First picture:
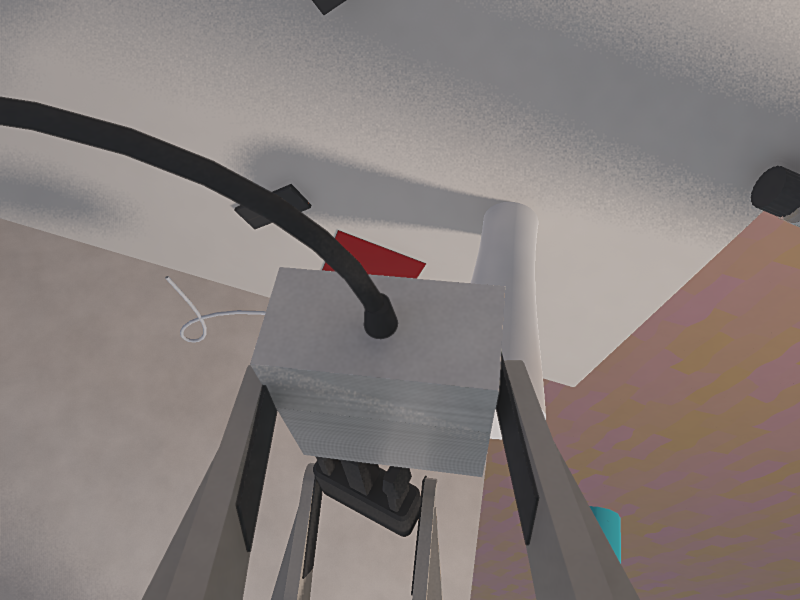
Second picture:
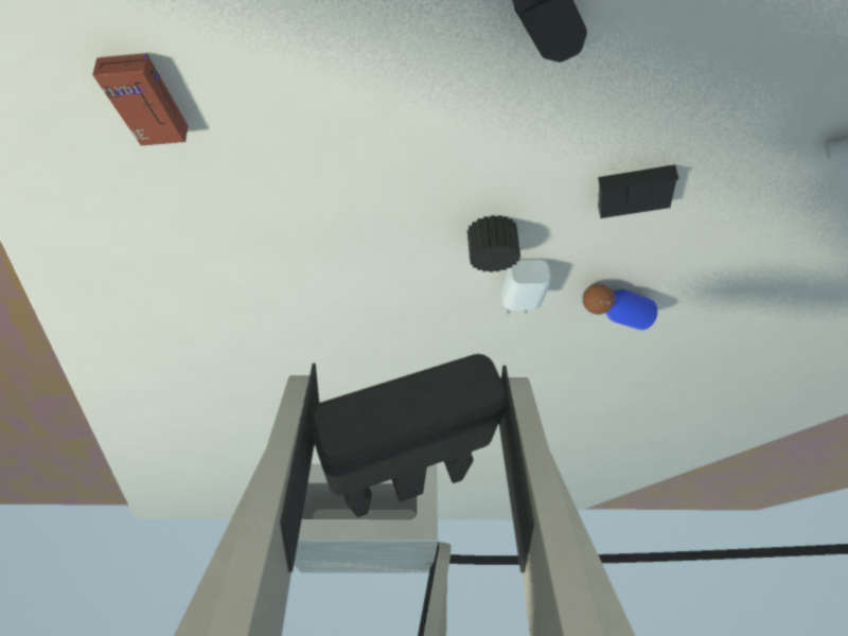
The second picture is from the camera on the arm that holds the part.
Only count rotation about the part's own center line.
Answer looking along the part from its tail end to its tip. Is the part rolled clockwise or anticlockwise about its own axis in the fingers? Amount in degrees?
Anticlockwise, 20°
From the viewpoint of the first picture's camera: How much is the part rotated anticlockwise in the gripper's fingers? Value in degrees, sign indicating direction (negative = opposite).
-20
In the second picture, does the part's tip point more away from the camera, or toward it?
Away
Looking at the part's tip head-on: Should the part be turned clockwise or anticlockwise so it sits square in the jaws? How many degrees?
Anticlockwise, 20°
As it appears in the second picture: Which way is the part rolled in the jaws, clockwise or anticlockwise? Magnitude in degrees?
Anticlockwise, 20°
